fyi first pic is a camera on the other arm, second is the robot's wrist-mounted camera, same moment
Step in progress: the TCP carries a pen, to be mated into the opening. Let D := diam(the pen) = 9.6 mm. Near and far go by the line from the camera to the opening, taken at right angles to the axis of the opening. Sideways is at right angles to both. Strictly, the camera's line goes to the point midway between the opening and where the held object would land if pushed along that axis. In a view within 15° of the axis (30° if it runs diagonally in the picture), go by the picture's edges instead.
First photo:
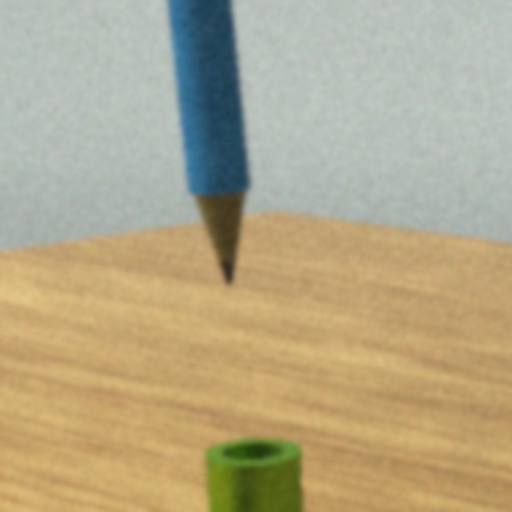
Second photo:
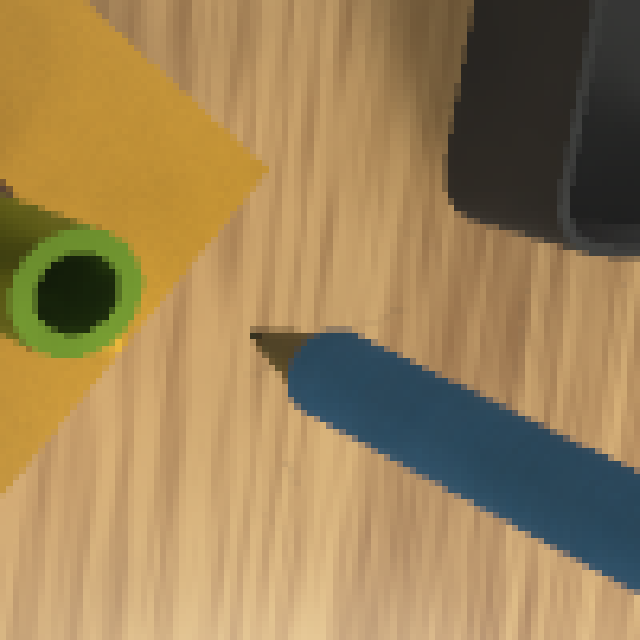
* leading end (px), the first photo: (229, 284)
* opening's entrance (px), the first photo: (253, 451)
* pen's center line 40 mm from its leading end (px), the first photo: (202, 25)
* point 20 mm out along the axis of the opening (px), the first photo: (249, 334)
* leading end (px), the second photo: (252, 332)
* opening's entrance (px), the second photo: (77, 293)
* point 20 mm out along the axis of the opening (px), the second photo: (164, 329)
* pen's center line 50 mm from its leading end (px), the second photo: (537, 479)
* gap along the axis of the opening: 2.91 cm
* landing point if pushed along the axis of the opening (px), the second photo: (120, 281)
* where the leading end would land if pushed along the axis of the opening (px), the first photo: (236, 460)
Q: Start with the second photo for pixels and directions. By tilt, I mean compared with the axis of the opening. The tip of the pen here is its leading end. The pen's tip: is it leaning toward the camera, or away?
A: toward
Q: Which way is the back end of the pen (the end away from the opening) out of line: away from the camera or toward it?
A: Away from the camera
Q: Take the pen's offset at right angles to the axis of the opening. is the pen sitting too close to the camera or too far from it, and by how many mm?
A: too far from the camera, 4.2 mm
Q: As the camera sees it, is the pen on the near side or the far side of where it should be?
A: the far side
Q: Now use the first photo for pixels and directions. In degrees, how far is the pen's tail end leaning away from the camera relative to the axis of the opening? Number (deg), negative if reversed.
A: 2
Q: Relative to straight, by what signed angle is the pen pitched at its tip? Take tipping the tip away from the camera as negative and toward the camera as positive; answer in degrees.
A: +2°
